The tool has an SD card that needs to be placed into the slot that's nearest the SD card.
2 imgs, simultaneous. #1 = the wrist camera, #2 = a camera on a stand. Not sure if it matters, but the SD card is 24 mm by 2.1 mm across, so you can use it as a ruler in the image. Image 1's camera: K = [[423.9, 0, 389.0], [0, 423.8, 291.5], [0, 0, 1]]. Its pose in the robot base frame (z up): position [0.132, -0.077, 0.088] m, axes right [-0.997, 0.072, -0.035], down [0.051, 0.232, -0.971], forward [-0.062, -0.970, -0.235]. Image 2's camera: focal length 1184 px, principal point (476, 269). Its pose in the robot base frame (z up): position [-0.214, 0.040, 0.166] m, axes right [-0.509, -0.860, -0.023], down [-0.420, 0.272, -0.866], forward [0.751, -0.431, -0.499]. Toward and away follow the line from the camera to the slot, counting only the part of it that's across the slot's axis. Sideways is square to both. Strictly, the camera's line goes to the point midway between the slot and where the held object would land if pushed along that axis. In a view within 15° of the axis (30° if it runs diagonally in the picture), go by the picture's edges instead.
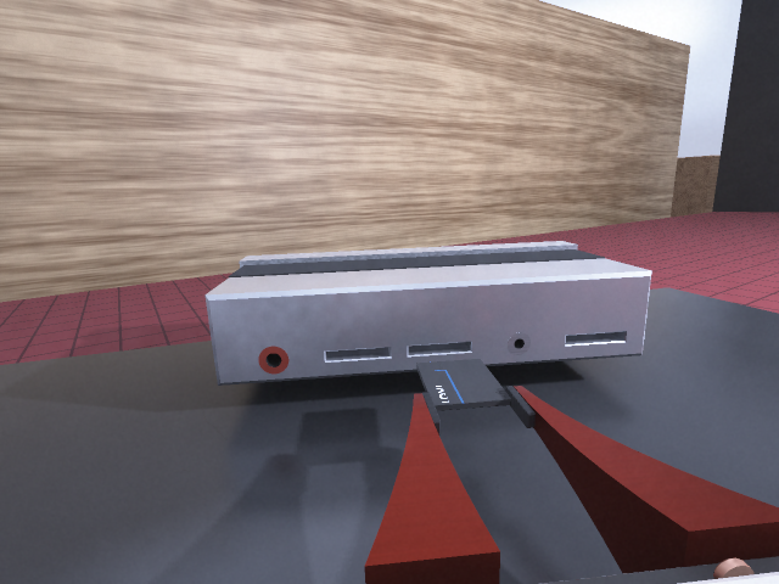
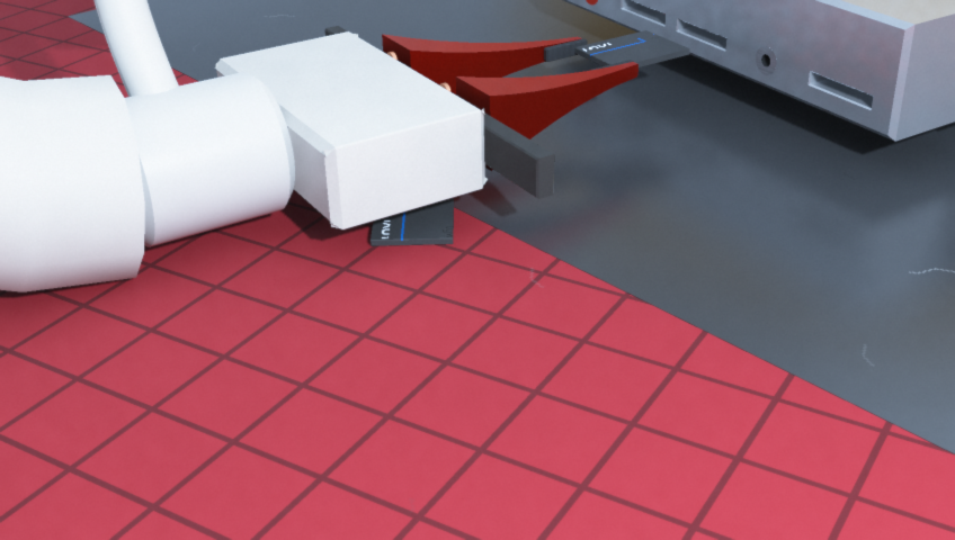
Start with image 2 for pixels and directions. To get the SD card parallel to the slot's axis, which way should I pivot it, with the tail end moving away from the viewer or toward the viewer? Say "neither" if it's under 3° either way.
neither
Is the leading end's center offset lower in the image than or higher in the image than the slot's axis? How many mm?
Higher, 0.2 mm
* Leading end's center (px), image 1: (448, 363)
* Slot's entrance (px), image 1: (439, 349)
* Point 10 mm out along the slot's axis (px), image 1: (445, 358)
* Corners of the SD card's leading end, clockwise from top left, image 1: (416, 362), (479, 358), (479, 363), (416, 368)
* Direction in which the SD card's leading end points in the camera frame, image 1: [-0.09, -0.23, 0.97]
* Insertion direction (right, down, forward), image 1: [-0.09, -0.23, 0.97]
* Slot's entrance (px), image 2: (700, 34)
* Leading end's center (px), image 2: (667, 42)
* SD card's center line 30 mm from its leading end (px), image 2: (599, 58)
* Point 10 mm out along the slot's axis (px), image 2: (679, 39)
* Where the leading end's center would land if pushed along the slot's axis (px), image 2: (700, 33)
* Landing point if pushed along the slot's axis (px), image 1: (439, 348)
